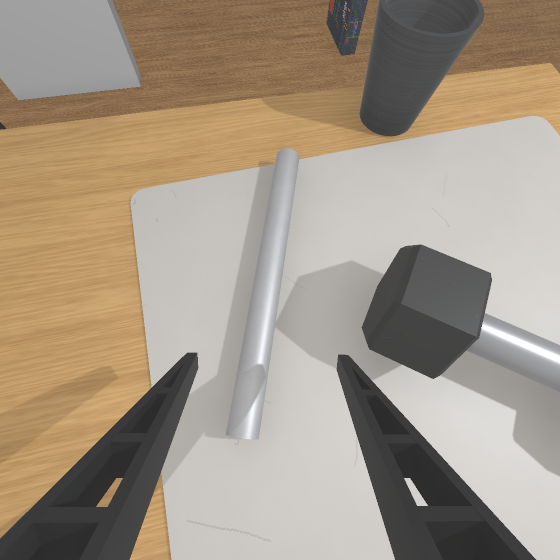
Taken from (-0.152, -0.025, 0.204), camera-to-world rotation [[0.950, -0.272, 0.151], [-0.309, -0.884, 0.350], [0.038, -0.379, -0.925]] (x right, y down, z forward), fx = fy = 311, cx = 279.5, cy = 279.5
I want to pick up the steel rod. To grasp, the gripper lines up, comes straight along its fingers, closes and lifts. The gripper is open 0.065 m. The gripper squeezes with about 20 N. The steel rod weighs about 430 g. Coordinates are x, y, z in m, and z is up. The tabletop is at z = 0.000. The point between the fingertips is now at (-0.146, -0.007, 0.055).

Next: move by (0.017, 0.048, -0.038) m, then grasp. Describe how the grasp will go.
It slips out of the fingers as they lift.

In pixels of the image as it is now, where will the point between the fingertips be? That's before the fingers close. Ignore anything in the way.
(270, 288)

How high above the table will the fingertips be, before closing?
0.017 m

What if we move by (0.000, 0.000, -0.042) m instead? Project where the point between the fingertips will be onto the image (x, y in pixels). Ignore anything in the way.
(267, 370)

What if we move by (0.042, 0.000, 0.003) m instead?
(352, 332)

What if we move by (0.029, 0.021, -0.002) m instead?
(309, 303)
